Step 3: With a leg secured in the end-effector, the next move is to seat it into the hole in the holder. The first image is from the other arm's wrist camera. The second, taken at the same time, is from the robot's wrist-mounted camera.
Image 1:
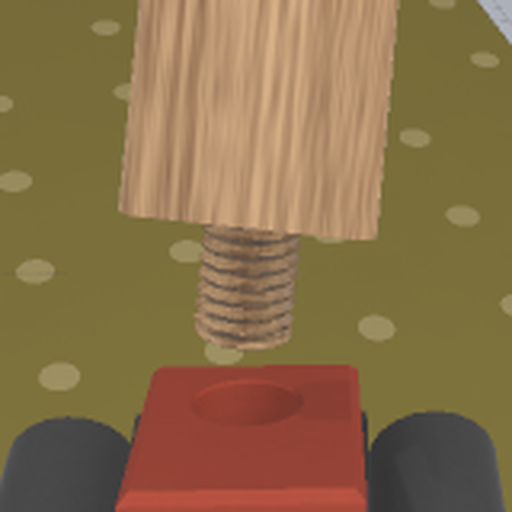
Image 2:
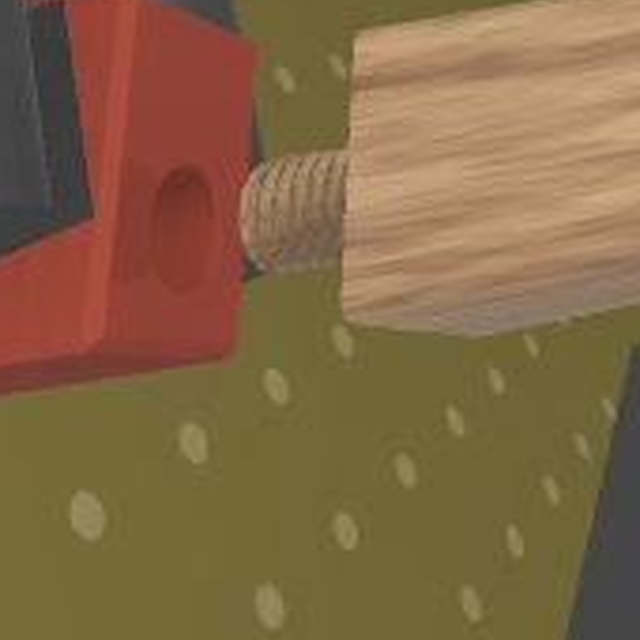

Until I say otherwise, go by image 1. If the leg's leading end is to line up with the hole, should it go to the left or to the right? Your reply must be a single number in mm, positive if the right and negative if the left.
0
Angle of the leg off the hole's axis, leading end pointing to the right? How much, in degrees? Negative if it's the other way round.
-6
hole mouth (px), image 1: (246, 402)
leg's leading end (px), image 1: (242, 332)
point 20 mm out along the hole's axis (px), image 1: (242, 213)
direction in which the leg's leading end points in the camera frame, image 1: [-0.12, 0.95, 0.28]
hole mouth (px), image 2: (187, 228)
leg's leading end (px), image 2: (270, 216)
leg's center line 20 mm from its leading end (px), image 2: (478, 177)
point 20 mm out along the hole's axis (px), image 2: (405, 193)
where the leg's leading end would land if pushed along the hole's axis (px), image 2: (189, 230)
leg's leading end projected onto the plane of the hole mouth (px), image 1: (244, 401)
